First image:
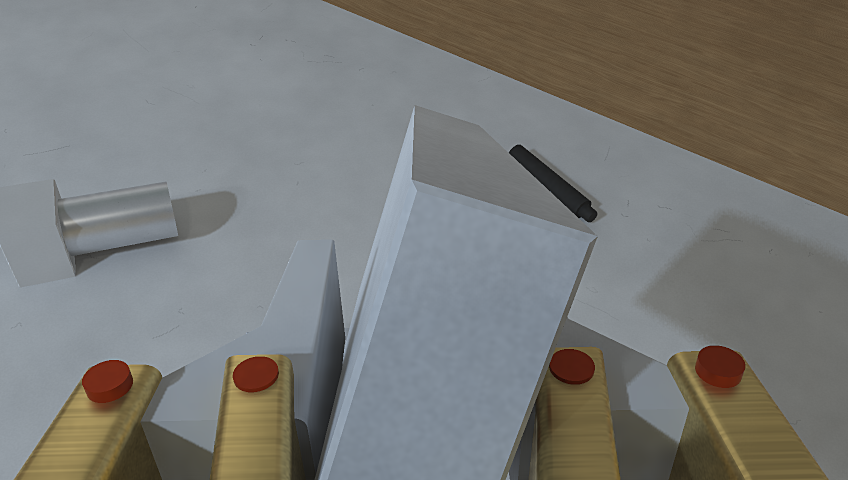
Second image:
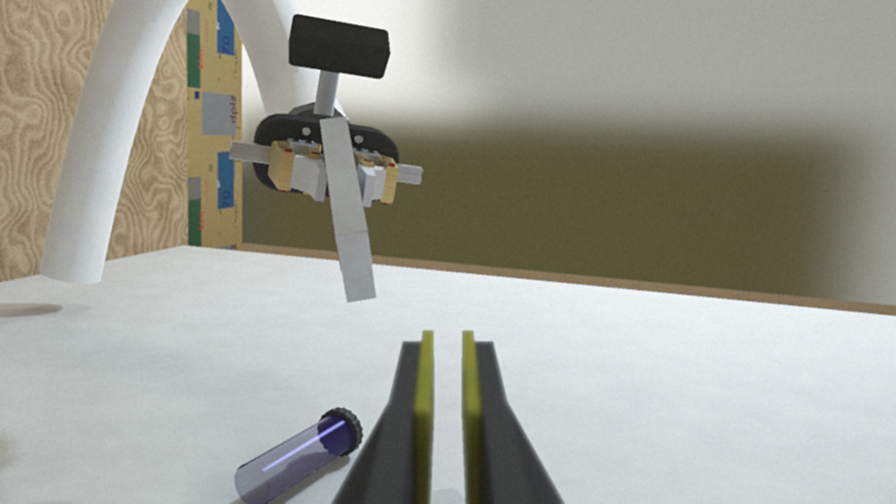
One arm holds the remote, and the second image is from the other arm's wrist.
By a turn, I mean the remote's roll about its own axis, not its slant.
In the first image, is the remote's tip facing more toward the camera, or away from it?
away
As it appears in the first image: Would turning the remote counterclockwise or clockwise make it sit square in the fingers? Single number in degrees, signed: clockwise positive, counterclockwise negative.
-18.5
